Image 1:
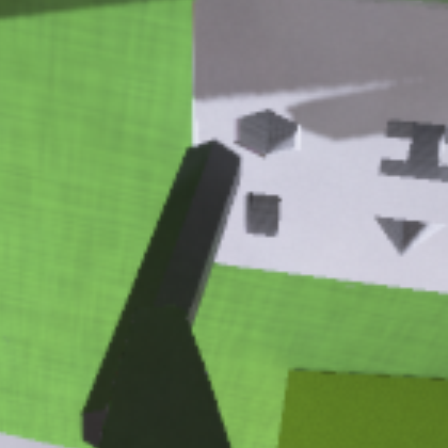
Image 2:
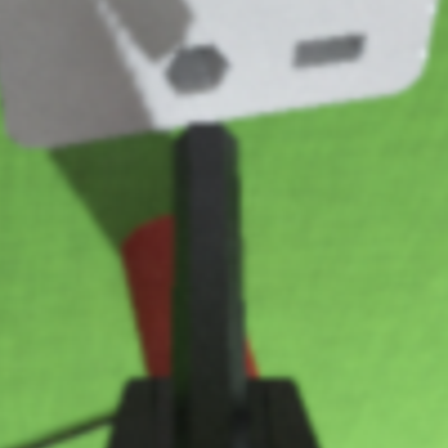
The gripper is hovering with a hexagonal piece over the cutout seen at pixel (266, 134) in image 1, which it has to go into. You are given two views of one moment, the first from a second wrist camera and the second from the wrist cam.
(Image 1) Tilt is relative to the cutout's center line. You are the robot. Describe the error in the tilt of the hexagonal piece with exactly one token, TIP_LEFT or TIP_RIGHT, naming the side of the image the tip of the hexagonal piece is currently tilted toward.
TIP_RIGHT
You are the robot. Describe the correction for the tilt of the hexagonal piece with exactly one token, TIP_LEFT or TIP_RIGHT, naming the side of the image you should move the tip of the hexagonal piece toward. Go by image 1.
TIP_LEFT
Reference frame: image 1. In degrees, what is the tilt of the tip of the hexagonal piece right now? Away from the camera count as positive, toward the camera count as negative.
+12°
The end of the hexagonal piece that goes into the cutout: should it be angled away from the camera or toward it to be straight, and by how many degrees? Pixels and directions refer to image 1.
Toward the camera, 12°
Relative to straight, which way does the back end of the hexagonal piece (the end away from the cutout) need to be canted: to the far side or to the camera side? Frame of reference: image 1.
Far side
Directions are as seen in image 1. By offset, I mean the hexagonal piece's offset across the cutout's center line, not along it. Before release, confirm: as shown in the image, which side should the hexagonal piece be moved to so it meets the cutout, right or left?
Right
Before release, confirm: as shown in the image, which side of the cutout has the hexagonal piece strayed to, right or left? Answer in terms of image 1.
Left
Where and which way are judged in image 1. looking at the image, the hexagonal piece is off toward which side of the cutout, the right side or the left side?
the left side
